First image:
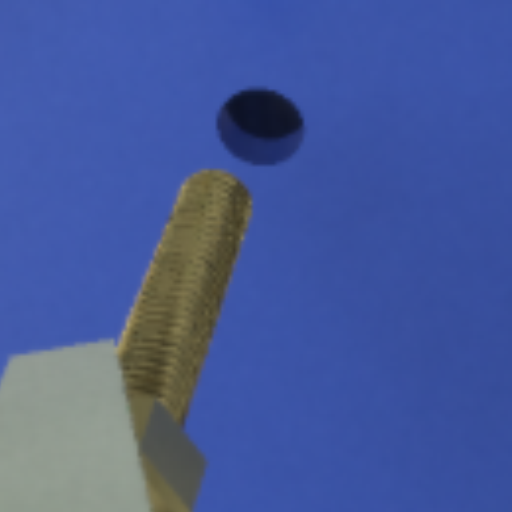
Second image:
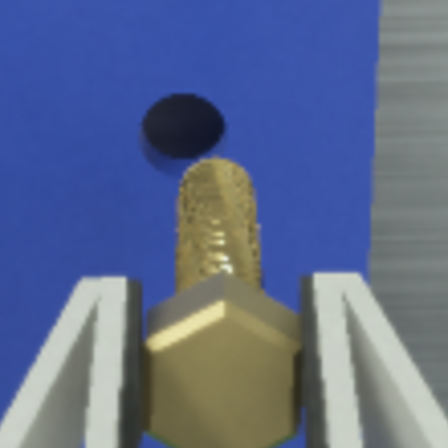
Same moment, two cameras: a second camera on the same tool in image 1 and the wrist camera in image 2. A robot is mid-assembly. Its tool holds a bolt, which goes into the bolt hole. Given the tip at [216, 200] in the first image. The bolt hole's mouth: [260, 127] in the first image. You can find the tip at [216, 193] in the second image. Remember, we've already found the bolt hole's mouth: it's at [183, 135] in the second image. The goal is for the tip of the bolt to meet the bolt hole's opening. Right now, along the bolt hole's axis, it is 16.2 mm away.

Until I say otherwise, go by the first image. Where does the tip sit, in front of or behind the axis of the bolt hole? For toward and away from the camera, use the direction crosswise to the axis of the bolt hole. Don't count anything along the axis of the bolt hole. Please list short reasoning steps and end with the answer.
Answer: The first image: tip at [216, 200], bolt hole at [260, 127]
The second image: tip at [216, 193], bolt hole at [183, 135]
Let g be the gap along the axis, d the offset away from the first image's camera, and s the offset to the right in the first image
s ≈ -2.0 mm
In the first image it looks 6.3 mm out along the axis: 0.5 g + 0.86 d + 0.01 s = 6.3
In the second image it looks 2.7 mm across the axis (right is positive): -0.95 d - 0.32 s = 2.7
Solving: g = 16.4 mm, d = -2.2 mm
Final answer: in front
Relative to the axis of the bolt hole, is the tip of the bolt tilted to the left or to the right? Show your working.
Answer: Tip at [216, 200]
20 mm back along its center line: [160, 354]
If it were straight, that would be at [174, 355]
The difference has a component of 13.0 px to the left
At about 14.82 px/mm, that's 13.0 / 14.82 = 0.9 mm
Its back end leans asin(0.9 / 20) = 3° that way, so its tip points to the right
Final answer: right
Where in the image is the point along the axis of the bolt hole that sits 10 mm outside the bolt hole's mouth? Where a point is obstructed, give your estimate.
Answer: [245, 188]
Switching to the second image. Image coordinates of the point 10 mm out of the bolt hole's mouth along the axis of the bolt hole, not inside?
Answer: [181, 177]
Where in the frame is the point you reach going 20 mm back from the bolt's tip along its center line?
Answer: [219, 290]
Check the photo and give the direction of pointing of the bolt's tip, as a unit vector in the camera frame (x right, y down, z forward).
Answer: [-0.01, -0.08, 1.00]
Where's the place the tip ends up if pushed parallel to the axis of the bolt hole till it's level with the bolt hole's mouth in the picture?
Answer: [215, 123]
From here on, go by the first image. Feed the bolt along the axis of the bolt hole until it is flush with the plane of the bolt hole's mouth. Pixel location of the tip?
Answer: [243, 99]
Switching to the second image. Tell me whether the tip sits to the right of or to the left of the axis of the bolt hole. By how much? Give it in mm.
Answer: right, 2.7 mm
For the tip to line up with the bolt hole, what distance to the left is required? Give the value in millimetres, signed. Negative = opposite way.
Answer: +2.7
